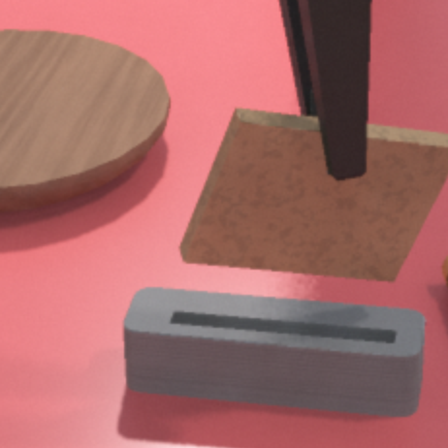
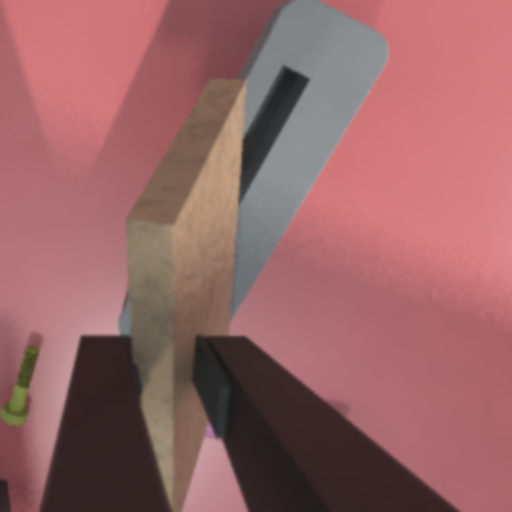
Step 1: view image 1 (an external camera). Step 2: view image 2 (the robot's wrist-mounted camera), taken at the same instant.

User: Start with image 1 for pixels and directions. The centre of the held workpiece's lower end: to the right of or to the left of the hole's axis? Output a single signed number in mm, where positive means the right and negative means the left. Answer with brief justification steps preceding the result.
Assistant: Leading end at (288, 265), hole at (282, 326)
Gap along the axis ≈ 20.0 mm
Pushed straight in, it lands at (287, 327)
Its miss has a component of 5.5 px to the right
Scale that way ≈ 3.66 px/mm
Offset = 5.5 / 3.66 = 1.5 mm
=> +1.5
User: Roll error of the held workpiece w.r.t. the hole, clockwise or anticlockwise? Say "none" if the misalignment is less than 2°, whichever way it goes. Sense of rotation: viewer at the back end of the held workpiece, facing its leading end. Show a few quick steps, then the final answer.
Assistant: Across its leading end, its midline runs from (180, 255) to (390, 275)
Matched to the hole, that would run from (180, 224) to (395, 307)
So it's rolled about 25° anticlockwise
=> anticlockwise
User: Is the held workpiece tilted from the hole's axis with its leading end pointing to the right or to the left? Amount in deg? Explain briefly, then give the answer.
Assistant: Leading end at (288, 265)
30 mm back along its center line: (326, 181)
If it were straight, that would be at (288, 168)
The difference has a component of 38.3 px to the right
At about 3.87 px/mm, that's 38.3 / 3.87 = 9.9 mm
Its back end leans asin(9.9 / 30) = 19° that way, so its leading end points to the left
=> left, 19°
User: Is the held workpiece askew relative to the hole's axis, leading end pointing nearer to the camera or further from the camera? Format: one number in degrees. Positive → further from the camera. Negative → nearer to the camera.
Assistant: +7
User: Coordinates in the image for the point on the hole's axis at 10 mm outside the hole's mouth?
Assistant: (282, 296)
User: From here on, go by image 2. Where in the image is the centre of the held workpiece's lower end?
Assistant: (220, 238)
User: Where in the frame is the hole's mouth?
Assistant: (221, 208)
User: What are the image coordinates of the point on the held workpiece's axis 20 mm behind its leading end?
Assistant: (196, 298)
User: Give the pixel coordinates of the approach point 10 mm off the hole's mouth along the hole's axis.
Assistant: (222, 219)
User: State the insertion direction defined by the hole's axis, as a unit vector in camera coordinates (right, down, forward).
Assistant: [0.12, -0.38, 0.92]
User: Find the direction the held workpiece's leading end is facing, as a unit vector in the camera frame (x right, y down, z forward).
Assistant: [0.32, -0.61, 0.72]
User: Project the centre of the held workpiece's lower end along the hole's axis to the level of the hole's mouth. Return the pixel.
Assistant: (217, 214)
